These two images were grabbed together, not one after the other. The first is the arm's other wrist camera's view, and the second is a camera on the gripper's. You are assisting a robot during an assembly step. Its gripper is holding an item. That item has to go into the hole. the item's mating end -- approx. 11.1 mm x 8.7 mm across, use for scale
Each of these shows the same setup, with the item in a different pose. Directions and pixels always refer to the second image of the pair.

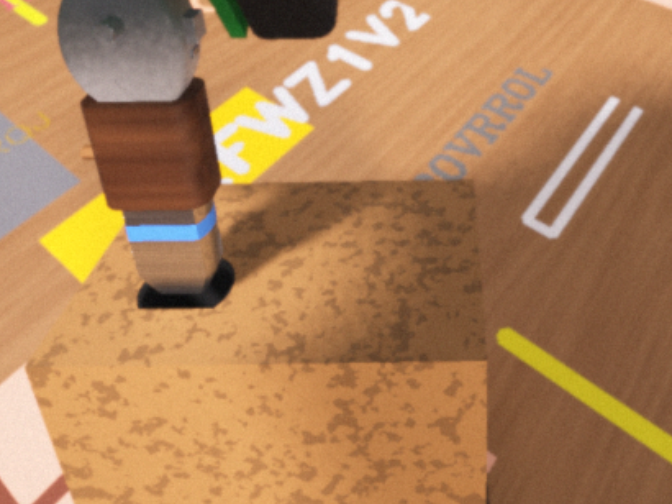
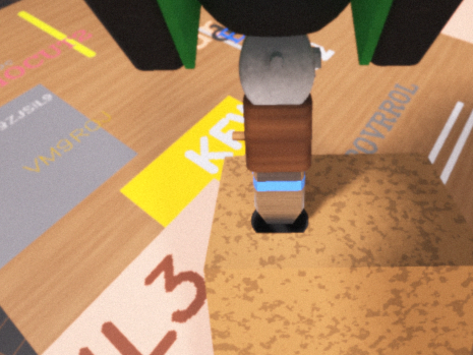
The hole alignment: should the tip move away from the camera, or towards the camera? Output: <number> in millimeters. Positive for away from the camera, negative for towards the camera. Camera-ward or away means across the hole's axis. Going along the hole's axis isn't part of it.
0
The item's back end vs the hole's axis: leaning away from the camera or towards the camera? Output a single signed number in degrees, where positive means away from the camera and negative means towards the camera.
0.0
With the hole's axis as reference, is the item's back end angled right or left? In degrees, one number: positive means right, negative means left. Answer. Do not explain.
0.0
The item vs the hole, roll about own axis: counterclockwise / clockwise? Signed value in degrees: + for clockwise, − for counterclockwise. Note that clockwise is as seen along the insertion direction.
0.0
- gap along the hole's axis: 0 mm

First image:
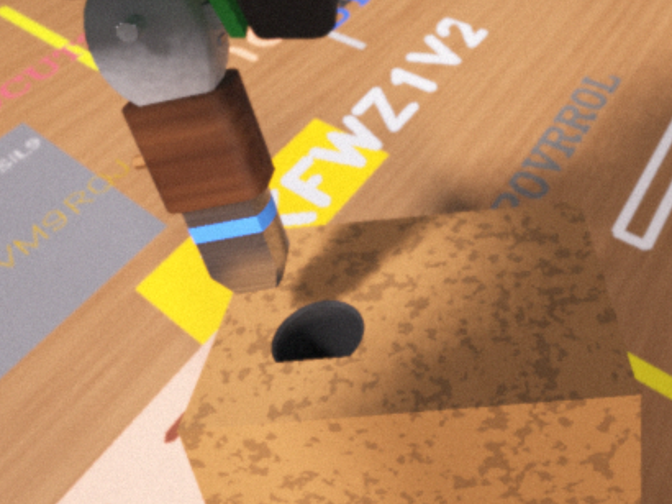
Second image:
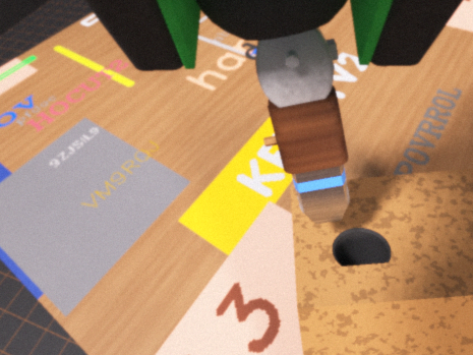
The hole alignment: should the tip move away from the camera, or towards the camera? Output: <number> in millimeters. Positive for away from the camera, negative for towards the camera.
-1
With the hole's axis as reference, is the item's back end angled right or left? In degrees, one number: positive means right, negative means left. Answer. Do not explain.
-6.1
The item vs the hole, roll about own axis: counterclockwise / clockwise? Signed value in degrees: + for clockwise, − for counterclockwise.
0.0
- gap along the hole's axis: 9 mm

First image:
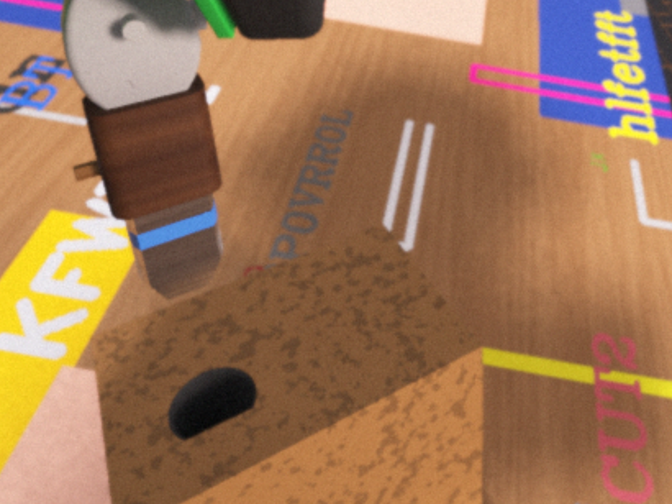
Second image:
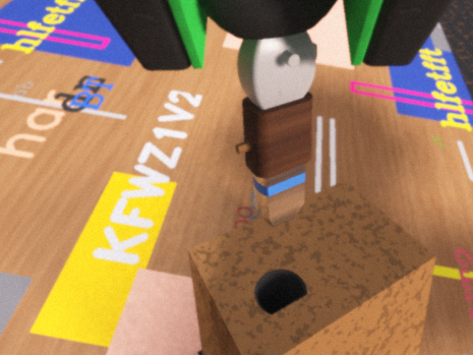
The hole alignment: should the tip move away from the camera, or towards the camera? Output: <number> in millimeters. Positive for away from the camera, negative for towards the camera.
0
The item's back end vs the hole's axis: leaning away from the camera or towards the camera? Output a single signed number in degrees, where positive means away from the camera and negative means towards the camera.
-0.2
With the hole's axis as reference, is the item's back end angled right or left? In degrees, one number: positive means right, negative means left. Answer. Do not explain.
0.0
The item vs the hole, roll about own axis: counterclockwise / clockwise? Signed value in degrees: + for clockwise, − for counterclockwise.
0.0
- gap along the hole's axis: 24 mm

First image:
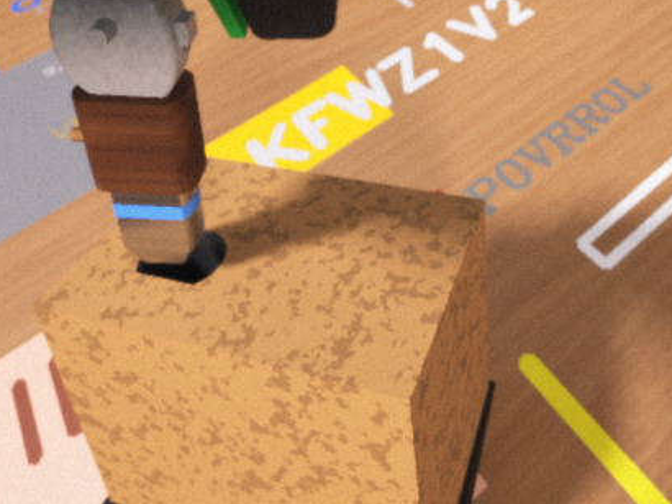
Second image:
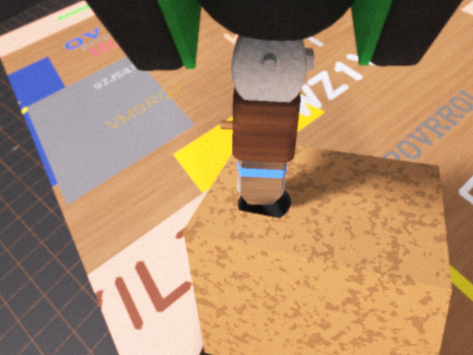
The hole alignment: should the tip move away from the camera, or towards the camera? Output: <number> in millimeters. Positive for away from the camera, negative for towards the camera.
1
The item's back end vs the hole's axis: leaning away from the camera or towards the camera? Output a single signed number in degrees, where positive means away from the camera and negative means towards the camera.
-6.3
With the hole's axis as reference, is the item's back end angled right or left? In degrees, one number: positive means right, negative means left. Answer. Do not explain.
5.6
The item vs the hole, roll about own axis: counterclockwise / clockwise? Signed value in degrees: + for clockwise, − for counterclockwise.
-16.8
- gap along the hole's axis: 3 mm

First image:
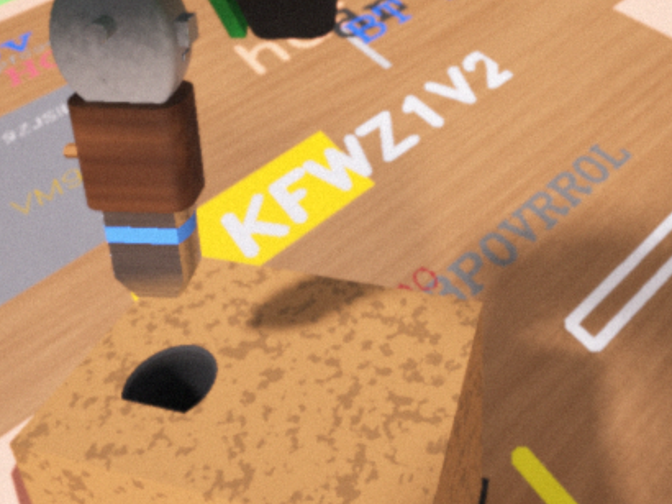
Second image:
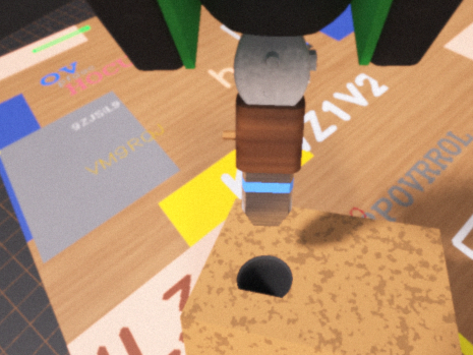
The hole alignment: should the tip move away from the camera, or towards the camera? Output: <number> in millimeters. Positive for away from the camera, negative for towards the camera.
-2
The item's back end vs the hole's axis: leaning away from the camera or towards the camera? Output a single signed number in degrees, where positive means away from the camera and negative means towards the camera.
0.5
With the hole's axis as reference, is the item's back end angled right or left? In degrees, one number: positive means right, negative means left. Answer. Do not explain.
3.2
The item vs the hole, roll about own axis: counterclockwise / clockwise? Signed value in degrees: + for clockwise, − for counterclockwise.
-13.5
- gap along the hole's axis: 15 mm

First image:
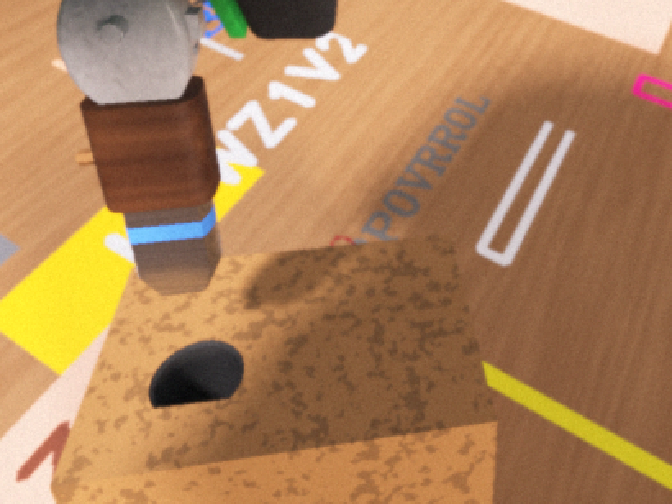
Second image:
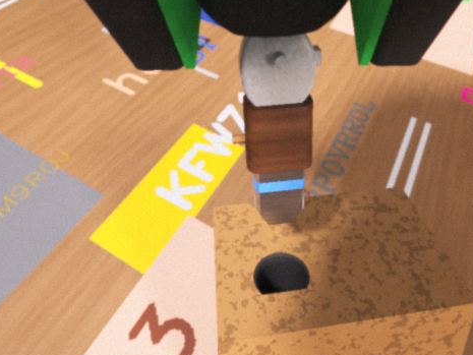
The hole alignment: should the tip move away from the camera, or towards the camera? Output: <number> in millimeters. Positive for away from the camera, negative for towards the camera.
-3
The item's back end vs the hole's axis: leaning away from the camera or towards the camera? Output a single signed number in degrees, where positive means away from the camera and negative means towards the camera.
1.3
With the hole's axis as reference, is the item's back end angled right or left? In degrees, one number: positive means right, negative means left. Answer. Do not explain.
-1.6
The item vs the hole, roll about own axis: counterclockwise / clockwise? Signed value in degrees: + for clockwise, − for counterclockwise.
1.4
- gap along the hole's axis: 15 mm
